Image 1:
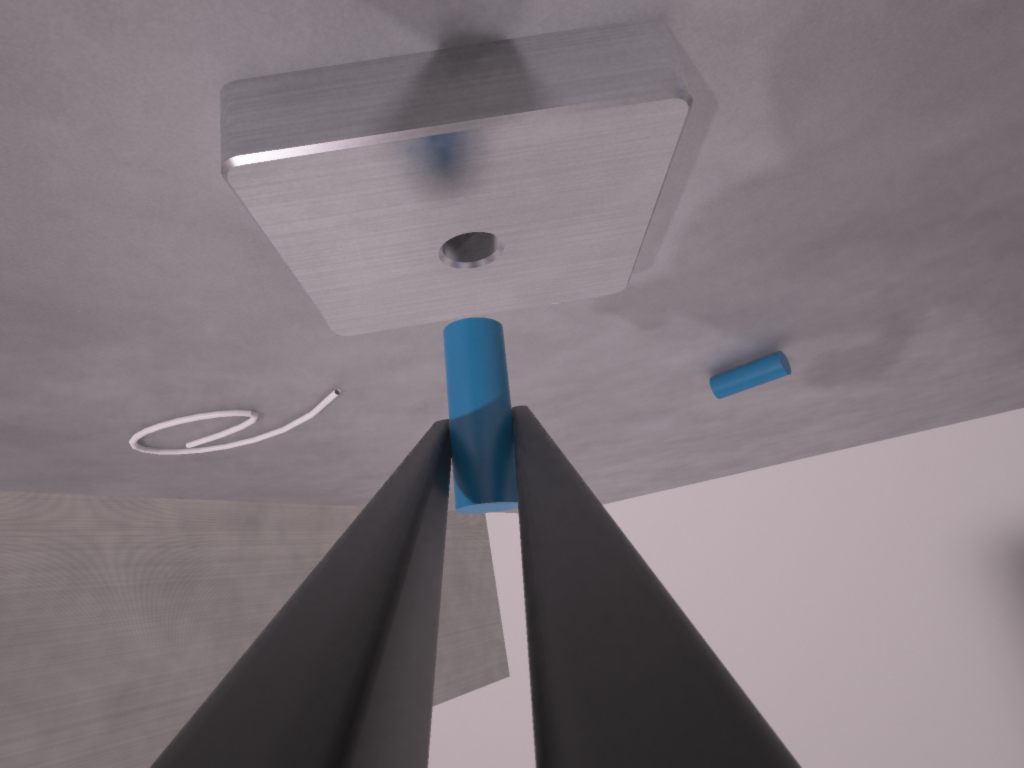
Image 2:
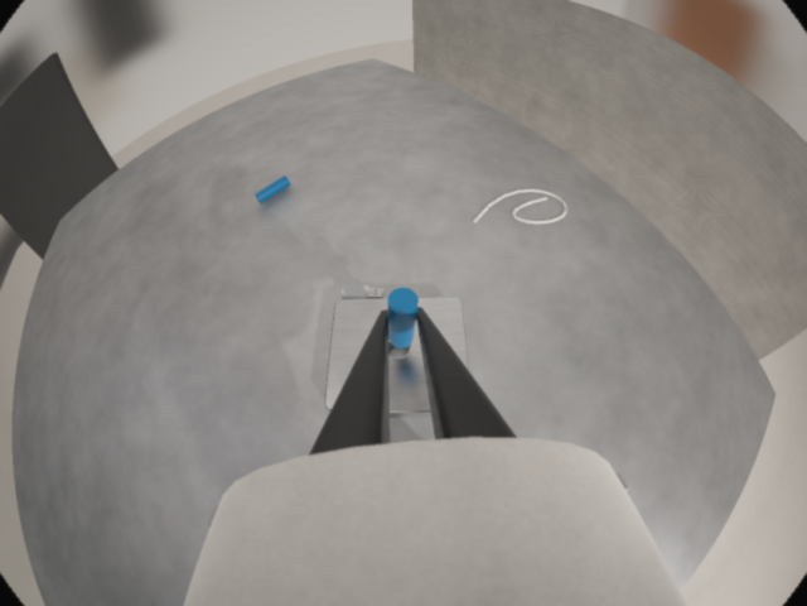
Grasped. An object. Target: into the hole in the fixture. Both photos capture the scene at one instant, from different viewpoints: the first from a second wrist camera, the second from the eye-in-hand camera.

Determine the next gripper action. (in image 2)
Tilt the object's back end 4° left, pivoting on its tip. Shift the object 2.6 mm left and 3.3 mm farther from the camera. Then push it straight in.
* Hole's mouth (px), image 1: [471, 251]
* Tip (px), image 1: [472, 330]
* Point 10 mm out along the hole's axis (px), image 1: [477, 284]
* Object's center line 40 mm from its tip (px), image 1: [487, 495]
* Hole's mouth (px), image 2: [398, 347]
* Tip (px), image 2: [401, 336]
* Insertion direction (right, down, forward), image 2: [0.04, 0.51, 0.86]
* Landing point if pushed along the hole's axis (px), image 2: [402, 351]
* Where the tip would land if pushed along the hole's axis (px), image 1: [459, 246]
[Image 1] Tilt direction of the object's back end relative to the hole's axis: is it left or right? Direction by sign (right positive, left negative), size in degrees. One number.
-4
